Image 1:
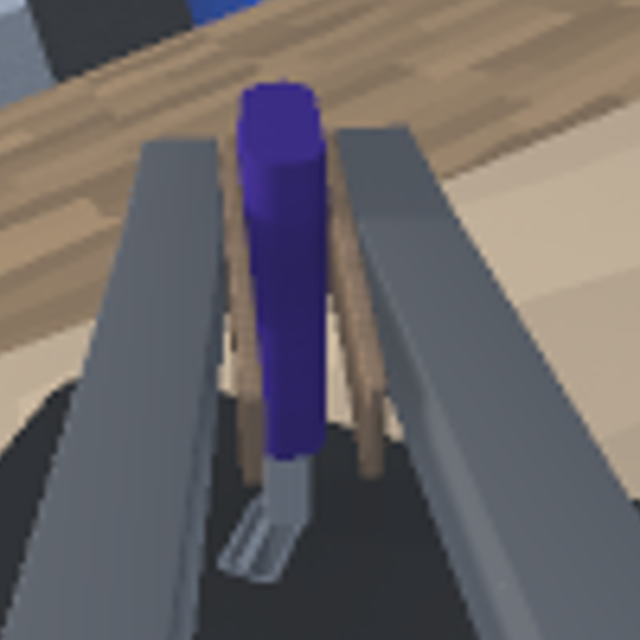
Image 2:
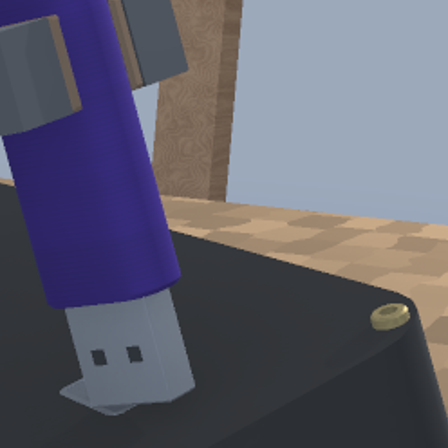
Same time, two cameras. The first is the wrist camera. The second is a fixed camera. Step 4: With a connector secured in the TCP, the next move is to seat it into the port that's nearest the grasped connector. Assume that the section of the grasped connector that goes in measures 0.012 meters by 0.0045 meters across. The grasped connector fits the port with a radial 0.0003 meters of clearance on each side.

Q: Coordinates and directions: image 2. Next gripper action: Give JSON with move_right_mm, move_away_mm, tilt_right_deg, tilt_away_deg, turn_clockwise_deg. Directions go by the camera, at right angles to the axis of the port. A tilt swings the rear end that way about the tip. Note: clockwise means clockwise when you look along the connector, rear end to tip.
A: {"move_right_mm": -3.5, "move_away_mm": 7.5, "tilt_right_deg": -2, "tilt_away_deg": -9, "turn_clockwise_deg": 22}
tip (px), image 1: [284, 489]
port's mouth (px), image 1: [264, 538]
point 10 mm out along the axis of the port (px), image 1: [275, 468]
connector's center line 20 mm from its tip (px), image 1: [284, 355]
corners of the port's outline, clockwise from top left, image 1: [260, 500], [302, 512], [268, 579], [224, 565]
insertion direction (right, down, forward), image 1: [-0.09, 0.93, 0.37]
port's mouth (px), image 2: [108, 391]
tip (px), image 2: [143, 398]
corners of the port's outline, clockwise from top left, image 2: [64, 390], [101, 371], [153, 393], [115, 413]
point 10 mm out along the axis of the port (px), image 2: [82, 312]
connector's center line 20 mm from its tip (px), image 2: [96, 224]
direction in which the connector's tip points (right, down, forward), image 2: [0.25, 0.96, 0.08]
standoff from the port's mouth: 1 mm
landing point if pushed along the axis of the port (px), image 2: [145, 405]
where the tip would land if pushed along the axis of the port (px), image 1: [283, 495]
